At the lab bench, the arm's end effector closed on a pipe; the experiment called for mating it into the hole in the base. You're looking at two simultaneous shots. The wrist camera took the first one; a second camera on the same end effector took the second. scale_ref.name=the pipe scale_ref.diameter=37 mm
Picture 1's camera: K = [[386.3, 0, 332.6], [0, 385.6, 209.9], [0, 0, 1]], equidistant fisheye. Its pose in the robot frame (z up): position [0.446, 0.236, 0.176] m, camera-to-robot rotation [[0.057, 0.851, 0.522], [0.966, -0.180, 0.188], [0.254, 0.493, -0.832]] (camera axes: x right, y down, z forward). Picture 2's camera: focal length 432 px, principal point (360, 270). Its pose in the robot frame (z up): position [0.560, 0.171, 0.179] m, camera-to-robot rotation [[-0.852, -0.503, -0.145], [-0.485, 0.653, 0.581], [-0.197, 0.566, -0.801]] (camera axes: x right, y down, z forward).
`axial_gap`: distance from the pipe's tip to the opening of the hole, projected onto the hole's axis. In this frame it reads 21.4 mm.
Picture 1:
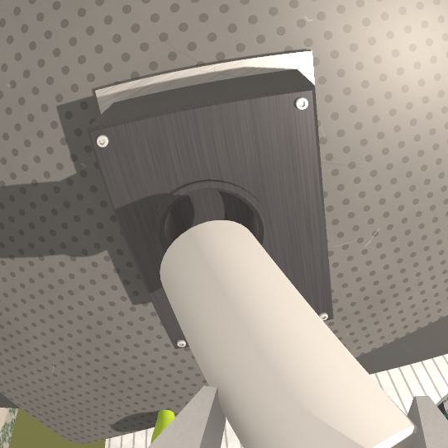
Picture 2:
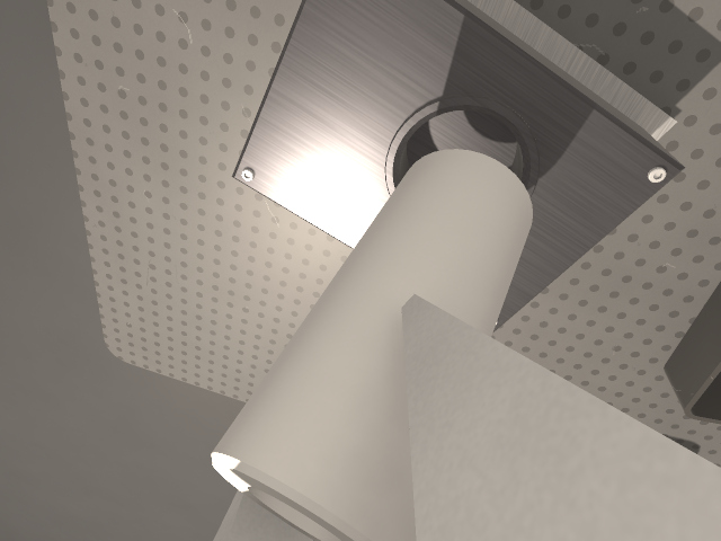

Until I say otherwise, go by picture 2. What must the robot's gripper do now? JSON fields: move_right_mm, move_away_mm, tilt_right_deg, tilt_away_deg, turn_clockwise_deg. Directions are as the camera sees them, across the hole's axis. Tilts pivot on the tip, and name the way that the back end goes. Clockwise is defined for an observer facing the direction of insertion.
{"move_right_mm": -1.4, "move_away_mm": -1.2, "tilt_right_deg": 17, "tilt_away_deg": -12, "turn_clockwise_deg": 0}
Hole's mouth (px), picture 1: (211, 235)
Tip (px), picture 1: (210, 265)
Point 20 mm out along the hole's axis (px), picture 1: (211, 266)
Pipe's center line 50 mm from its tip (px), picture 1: (279, 374)
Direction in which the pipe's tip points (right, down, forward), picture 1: [-0.57, -0.50, 0.65]
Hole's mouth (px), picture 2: (459, 174)
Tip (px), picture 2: (463, 208)
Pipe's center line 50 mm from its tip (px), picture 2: (388, 351)
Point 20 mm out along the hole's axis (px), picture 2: (458, 202)
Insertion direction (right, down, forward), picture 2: [0.20, -0.57, 0.80]
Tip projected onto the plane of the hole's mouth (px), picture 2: (463, 178)
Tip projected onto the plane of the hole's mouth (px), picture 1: (210, 232)
